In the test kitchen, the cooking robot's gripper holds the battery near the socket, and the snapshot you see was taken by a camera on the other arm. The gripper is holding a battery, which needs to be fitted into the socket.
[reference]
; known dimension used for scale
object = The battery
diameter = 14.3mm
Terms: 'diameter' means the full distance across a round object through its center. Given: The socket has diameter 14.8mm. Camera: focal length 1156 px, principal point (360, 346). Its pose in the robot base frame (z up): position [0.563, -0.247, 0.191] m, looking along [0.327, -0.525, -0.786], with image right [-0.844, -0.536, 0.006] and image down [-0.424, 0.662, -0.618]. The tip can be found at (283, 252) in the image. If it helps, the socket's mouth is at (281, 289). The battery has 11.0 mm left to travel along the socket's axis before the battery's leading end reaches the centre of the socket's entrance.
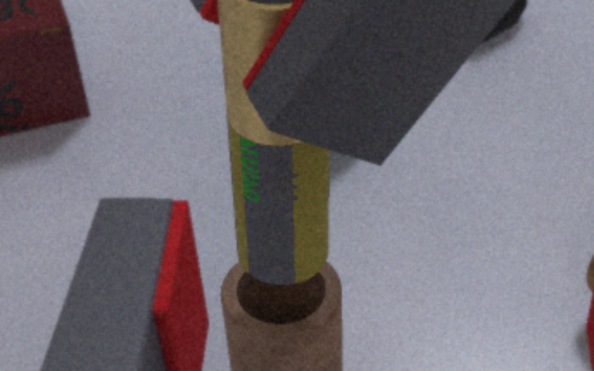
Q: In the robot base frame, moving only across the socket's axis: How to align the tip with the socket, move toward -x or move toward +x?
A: +x

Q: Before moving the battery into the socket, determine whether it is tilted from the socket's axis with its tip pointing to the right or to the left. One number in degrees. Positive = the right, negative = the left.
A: -1

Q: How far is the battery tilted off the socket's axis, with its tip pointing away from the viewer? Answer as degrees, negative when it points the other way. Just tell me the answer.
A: 0

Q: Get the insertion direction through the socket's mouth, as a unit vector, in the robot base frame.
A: [0.00, 0.00, -1.00]

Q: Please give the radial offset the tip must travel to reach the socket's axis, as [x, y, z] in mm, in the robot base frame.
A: [1.8, -1.1, 0.0]

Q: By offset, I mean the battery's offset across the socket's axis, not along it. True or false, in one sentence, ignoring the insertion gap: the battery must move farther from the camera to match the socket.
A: True, it must move farther from the camera.

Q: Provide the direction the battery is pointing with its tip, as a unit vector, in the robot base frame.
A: [0.02, 0.02, -1.00]
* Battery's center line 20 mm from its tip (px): (280, 156)
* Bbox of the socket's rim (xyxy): [236, 256, 325, 324]
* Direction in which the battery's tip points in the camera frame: [-0.03, 0.62, 0.78]
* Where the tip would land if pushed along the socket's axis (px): (286, 298)
